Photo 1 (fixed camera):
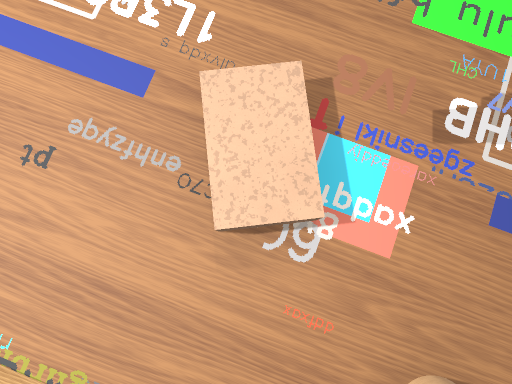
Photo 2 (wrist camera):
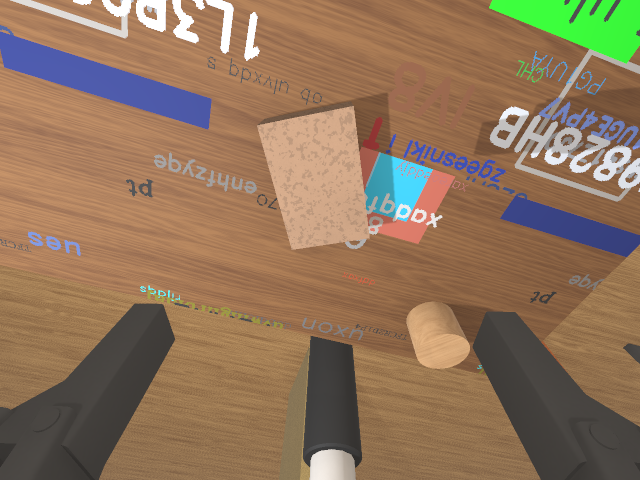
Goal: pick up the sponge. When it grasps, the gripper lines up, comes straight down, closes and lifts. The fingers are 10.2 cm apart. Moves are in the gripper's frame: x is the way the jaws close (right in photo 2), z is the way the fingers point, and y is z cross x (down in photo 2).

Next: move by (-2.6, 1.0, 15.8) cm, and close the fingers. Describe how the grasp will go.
A finger hits the sponge on the way in.
